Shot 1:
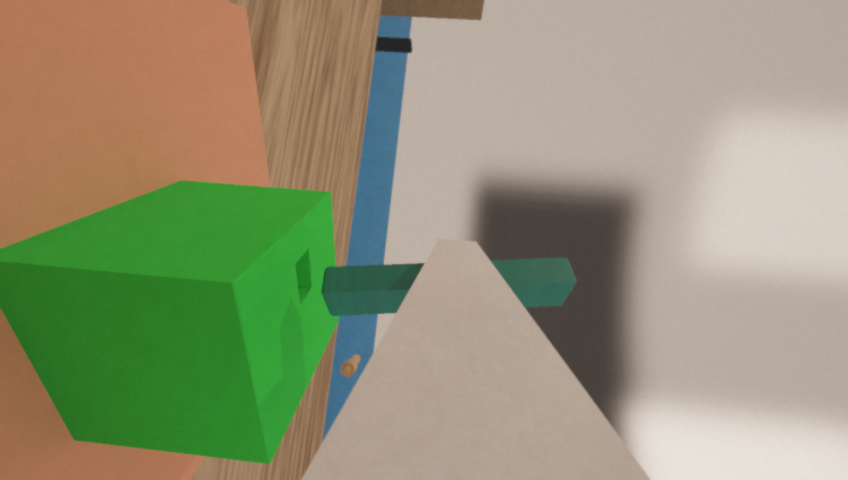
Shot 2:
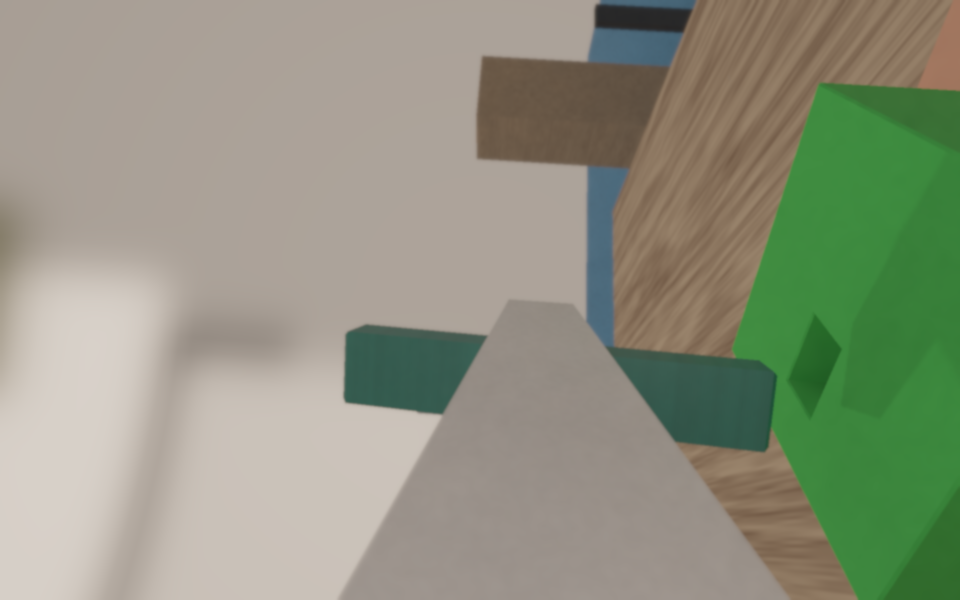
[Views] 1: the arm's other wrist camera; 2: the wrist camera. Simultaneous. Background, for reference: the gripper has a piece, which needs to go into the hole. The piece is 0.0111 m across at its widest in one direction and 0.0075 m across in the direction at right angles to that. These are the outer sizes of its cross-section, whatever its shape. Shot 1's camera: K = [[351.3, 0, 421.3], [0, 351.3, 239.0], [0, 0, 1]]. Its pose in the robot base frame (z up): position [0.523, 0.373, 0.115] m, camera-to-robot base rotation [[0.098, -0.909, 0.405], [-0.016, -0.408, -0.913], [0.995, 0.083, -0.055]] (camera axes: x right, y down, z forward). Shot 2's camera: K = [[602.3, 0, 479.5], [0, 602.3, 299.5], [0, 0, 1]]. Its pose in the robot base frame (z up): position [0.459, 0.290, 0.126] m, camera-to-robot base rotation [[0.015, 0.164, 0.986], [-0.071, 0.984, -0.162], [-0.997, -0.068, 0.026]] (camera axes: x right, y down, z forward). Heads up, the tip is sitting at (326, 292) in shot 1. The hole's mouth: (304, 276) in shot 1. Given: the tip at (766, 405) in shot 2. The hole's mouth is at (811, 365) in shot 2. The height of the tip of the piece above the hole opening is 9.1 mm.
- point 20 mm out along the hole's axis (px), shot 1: (376, 283)
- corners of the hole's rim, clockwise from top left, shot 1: (309, 248), (312, 287), (300, 305), (295, 264)
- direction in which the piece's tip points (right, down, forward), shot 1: [-1.00, 0.04, -0.04]
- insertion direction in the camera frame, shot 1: [-1.00, -0.08, 0.06]
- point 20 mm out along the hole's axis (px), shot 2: (676, 356)
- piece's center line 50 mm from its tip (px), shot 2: (420, 369)
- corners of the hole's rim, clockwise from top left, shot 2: (813, 313), (840, 349), (809, 418), (786, 379)
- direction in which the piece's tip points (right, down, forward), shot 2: [0.98, 0.08, -0.18]
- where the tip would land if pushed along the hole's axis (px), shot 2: (832, 410)
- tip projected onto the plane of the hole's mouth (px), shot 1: (291, 288)
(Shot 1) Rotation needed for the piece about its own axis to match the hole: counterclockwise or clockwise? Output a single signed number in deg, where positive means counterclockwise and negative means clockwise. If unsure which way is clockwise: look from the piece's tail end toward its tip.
-24.7
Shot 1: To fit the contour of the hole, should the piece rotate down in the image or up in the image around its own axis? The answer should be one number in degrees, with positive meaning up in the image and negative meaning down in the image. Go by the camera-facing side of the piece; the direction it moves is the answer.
24.7
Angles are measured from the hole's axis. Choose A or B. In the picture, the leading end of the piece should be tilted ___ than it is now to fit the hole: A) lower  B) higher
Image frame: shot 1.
B
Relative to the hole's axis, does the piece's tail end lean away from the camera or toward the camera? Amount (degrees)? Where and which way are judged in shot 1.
away, 4.4°
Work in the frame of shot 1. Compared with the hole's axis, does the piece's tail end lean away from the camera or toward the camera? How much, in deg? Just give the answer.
away, 4.4°
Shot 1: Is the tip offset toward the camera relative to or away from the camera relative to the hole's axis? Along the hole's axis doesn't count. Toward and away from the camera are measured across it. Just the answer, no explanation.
toward
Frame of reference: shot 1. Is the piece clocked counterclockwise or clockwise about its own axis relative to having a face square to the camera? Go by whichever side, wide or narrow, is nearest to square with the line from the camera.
clockwise
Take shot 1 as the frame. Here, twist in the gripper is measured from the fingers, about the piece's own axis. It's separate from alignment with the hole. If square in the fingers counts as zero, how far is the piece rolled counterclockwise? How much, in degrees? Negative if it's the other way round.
21.2
